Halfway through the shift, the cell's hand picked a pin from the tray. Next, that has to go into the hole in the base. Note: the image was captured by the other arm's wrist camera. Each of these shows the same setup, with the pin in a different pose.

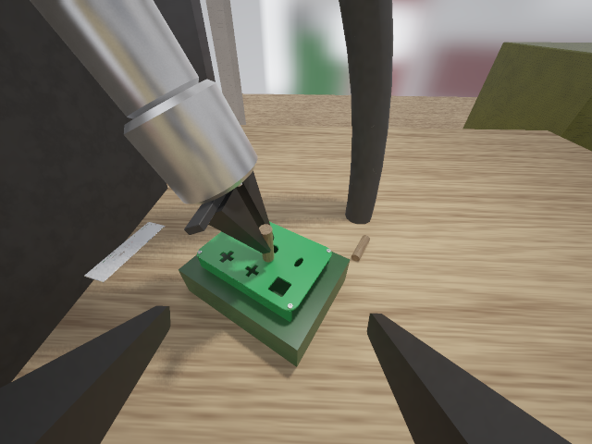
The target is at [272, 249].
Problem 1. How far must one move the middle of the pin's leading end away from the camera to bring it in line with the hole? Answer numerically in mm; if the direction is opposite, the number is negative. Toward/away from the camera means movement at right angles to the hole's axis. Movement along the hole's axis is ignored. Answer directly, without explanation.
14.1
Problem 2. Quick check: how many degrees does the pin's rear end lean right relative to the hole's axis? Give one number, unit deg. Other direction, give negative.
0

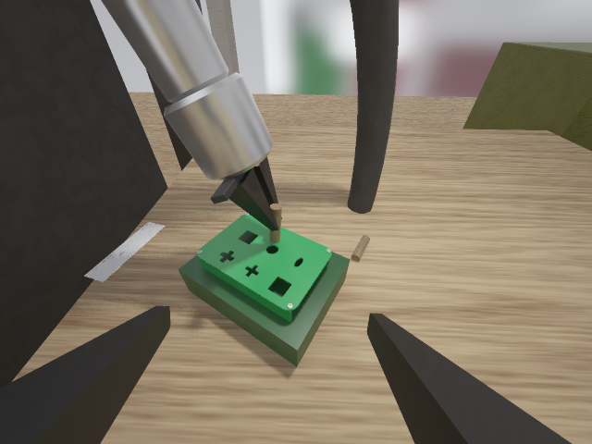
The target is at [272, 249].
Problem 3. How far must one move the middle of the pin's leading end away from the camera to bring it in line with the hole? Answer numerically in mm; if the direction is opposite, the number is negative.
-14.1
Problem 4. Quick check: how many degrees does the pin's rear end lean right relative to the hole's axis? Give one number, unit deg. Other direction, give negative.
5

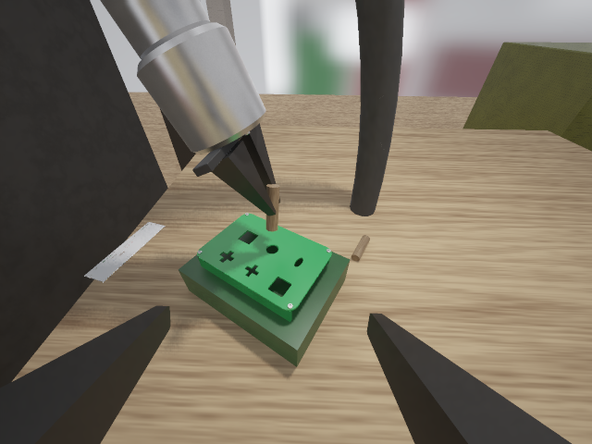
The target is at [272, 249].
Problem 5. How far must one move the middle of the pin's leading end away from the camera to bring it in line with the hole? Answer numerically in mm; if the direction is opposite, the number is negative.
-0.2
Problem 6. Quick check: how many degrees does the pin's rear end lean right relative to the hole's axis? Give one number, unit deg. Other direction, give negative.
6

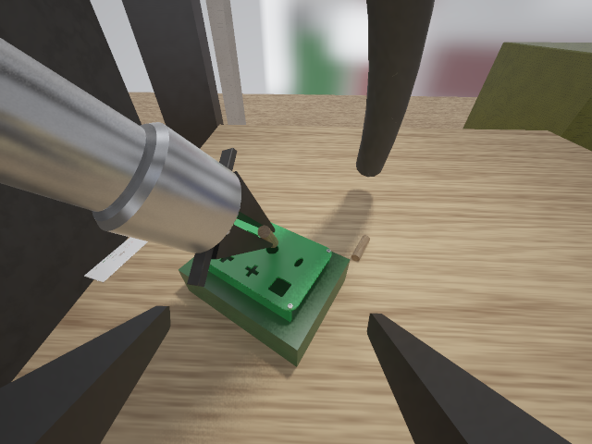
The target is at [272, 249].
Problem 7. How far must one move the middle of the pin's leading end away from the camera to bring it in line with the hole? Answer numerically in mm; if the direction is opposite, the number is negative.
-6.5
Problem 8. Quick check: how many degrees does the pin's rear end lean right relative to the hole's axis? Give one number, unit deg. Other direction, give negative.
-10

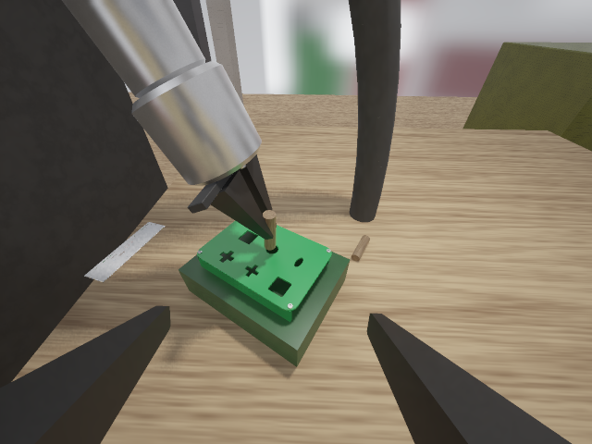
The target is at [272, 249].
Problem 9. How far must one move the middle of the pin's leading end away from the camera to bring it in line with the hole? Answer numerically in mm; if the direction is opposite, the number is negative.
5.2
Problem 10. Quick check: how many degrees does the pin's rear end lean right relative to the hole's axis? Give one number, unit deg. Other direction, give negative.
3

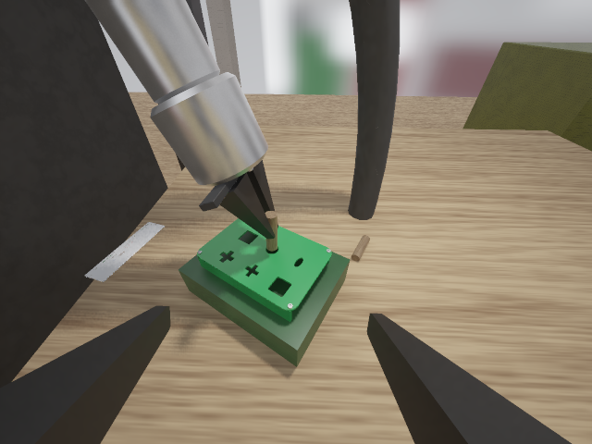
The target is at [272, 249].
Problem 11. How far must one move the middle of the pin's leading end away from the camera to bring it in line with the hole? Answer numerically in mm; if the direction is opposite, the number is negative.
-0.4
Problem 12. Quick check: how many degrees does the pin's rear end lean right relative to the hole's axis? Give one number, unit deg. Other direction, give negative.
2

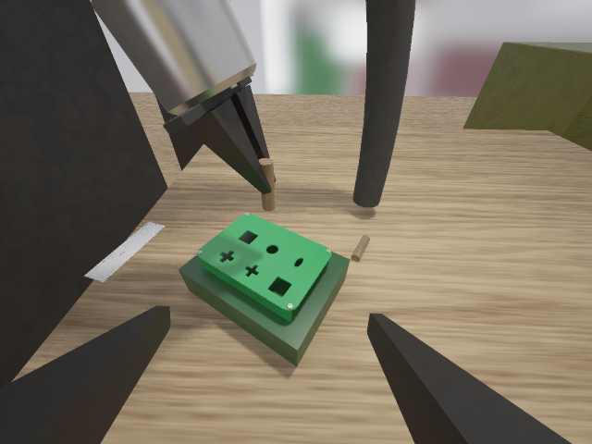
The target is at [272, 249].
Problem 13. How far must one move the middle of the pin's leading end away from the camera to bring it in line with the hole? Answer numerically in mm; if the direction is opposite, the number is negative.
4.1
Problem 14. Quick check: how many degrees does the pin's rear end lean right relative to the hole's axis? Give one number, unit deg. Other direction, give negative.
0

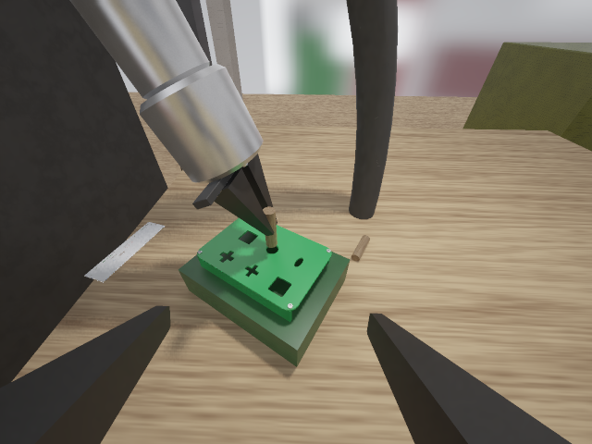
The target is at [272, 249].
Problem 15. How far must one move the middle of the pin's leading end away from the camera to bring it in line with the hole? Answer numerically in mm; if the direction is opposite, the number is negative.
0.0
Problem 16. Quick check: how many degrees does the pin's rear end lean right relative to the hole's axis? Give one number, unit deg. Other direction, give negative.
0
